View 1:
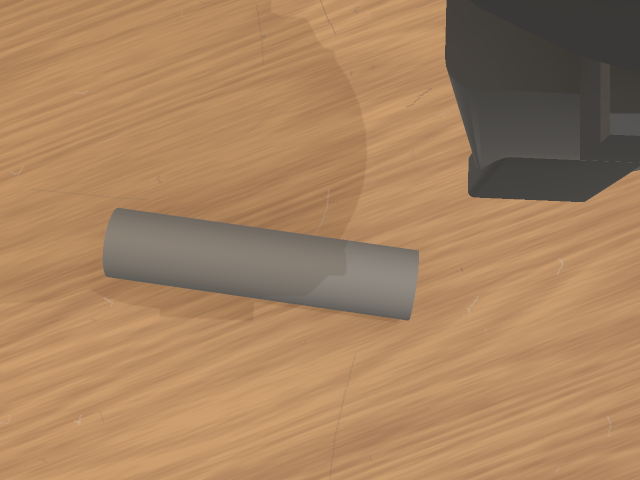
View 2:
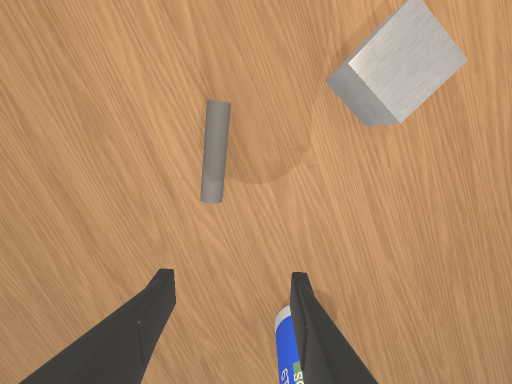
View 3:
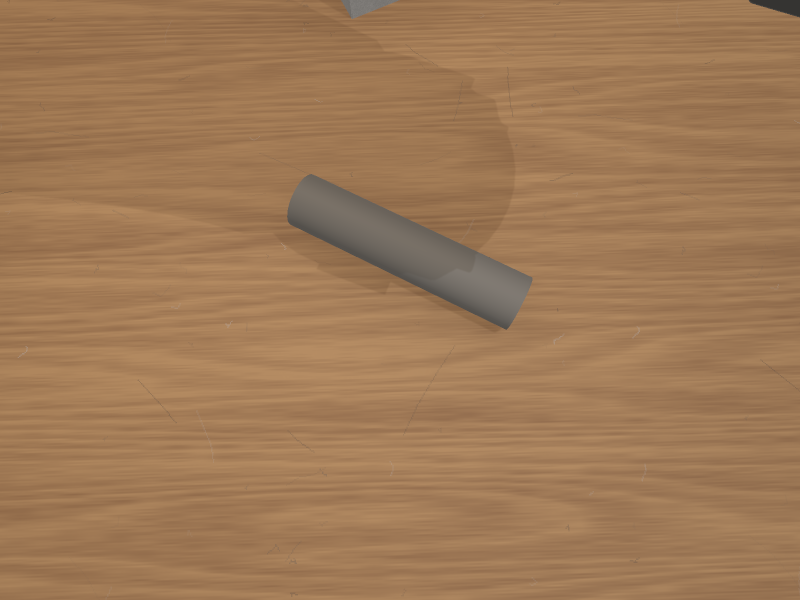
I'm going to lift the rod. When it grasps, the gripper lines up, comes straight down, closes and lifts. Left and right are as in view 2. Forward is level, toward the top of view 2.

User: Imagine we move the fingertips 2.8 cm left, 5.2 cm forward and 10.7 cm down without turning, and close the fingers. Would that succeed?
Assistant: No

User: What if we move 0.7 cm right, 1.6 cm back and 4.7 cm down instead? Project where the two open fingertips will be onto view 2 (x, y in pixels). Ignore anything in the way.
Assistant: (211, 262) and (290, 264)

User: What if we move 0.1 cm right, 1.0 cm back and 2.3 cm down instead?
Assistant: (193, 276) and (286, 279)

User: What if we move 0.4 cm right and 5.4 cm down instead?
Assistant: (208, 236) and (285, 238)

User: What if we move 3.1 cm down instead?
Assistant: (193, 253) and (283, 255)
